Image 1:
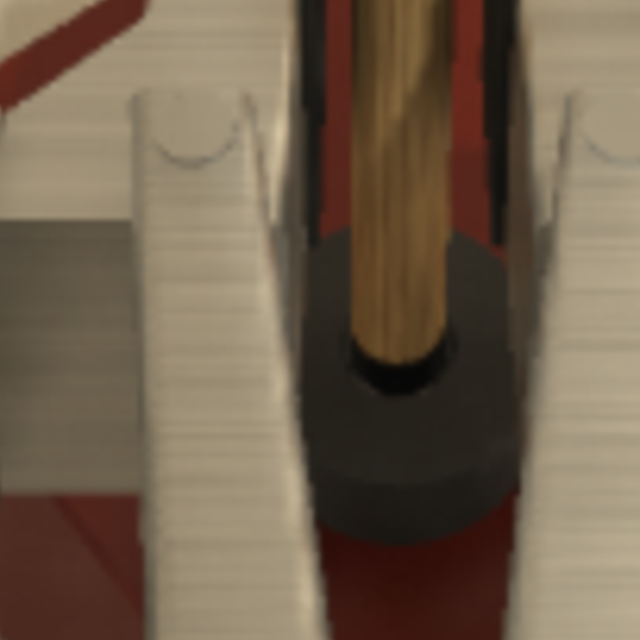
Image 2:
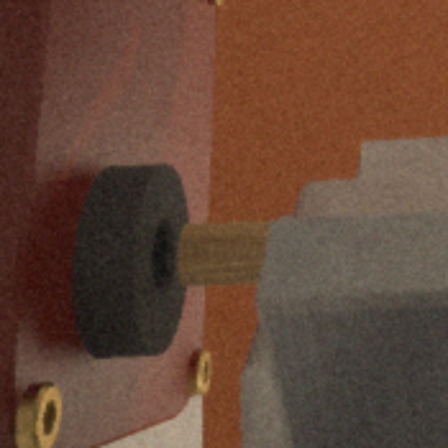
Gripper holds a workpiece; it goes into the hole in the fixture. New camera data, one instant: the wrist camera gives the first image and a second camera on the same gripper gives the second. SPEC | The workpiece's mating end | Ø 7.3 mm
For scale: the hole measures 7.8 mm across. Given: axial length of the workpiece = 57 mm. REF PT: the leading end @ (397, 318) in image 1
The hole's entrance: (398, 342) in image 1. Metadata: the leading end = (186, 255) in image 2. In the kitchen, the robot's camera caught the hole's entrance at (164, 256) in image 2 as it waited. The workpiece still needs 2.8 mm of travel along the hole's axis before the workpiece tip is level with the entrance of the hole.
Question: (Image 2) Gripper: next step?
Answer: It's lined up and straight, so slide it straight in.
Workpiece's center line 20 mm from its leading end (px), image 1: (400, 133)
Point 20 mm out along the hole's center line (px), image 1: (399, 160)
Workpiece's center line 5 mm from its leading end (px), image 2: (226, 253)
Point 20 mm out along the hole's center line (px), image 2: (325, 248)
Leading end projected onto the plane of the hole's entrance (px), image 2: (163, 256)
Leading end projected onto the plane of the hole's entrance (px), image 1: (396, 342)
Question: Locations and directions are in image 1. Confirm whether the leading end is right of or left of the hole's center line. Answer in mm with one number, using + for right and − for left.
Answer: 0
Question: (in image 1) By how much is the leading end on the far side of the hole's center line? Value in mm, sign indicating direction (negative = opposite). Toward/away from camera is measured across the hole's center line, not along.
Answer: 0
